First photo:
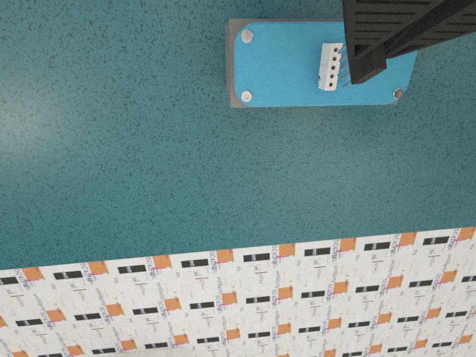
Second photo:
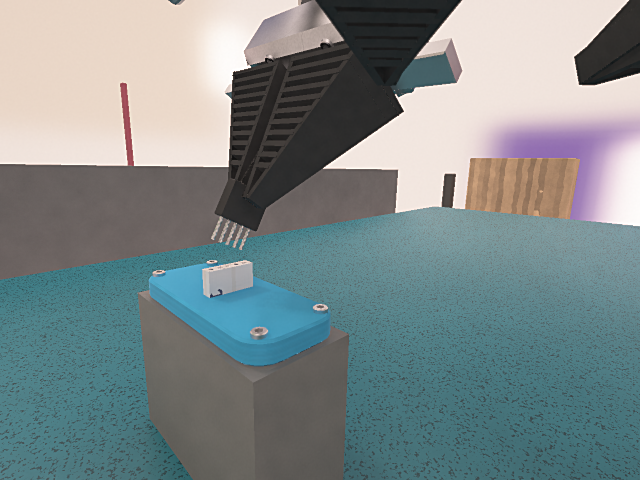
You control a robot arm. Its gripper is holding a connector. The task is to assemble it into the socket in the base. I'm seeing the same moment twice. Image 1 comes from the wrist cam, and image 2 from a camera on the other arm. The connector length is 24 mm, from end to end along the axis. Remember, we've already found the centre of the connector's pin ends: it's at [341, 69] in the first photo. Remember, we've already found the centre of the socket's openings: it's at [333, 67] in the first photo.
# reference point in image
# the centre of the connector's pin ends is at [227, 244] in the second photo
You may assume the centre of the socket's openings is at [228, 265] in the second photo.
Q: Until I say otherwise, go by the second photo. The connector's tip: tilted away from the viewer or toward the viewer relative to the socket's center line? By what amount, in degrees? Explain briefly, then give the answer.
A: If it were straight, the connector would be seen about 77° from end-on
It's seen about 89° from end-on
Its rear end leans 89 - 77 = 12° away from the viewer, so its tip points toward the viewer
Final answer: Toward, 12°
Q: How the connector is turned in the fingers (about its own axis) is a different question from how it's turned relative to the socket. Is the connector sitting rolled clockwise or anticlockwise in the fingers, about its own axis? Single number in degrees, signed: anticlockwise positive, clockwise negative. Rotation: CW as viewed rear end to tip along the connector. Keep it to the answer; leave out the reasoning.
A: +5
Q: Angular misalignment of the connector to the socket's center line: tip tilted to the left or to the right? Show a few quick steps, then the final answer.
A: Tip at [227, 244]
10 mm back along its center line: [237, 220]
If it were straight, that would be at [226, 219]
The difference has a component of 10.9 px to the right
At about 2.7 px/mm, that's 10.9 / 2.7 = 4.0 mm
Its rear end leans asin(4.0 / 10) = 24° that way, so its tip points to the left
Final answer: Left
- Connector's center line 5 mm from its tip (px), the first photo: [347, 64]
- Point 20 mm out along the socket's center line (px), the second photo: [226, 214]
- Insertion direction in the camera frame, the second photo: [-0.02, 0.98, 0.21]
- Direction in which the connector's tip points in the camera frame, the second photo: [-0.36, 0.93, -0.09]
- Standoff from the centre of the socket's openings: 8.4 mm
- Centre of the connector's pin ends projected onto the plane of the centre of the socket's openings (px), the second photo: [227, 265]
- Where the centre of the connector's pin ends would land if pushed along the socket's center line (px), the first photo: [333, 68]
